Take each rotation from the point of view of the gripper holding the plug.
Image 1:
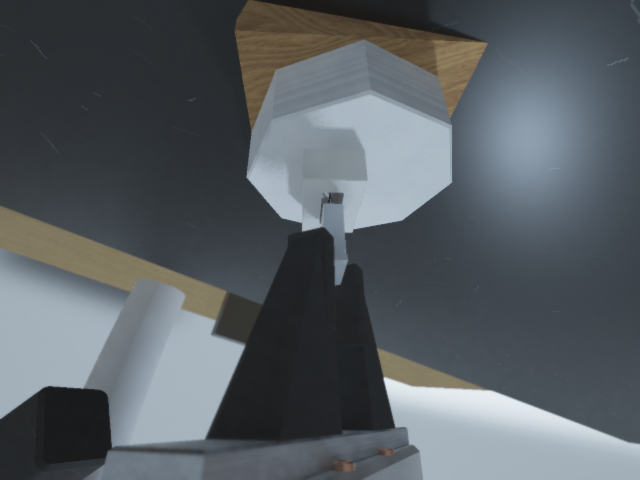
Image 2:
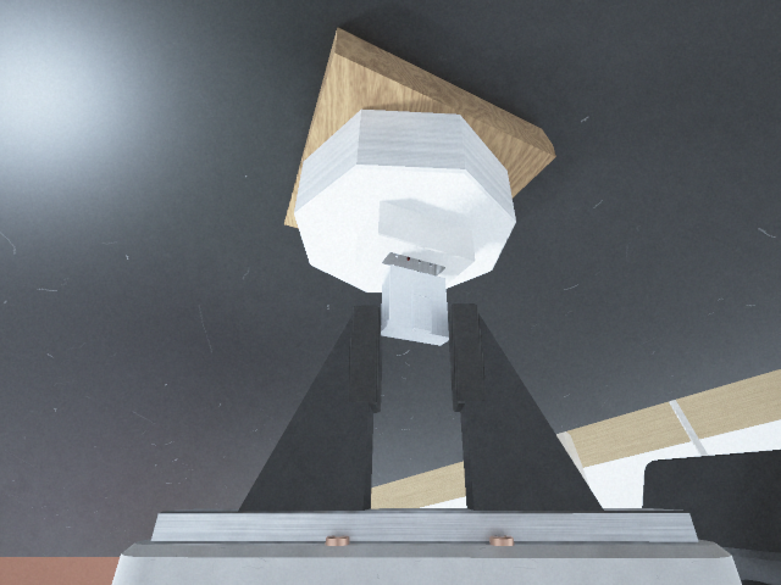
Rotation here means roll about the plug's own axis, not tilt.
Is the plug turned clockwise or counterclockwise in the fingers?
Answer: Clockwise

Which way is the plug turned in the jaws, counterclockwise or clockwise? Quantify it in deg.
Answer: Clockwise, 28°

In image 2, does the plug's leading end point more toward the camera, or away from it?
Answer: Away
